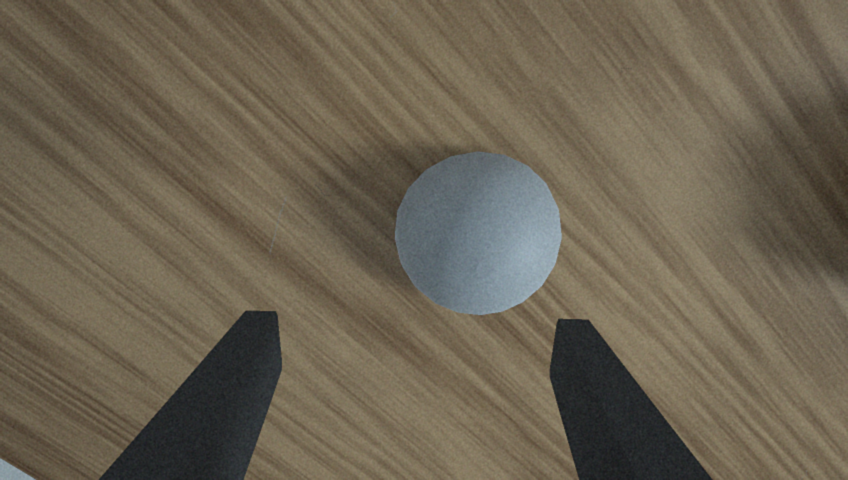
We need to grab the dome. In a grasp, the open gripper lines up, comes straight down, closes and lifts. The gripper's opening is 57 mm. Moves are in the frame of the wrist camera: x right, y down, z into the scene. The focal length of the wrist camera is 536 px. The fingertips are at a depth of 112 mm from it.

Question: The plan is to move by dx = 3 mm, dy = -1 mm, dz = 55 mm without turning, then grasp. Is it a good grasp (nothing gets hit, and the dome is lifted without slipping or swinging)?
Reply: No.

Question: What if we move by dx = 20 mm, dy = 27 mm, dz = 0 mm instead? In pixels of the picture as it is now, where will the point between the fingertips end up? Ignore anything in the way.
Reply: (513, 470)

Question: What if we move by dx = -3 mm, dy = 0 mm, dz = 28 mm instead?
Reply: (405, 322)

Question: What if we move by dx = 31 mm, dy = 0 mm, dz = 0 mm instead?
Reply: (563, 342)

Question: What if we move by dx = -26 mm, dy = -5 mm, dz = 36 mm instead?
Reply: (326, 298)
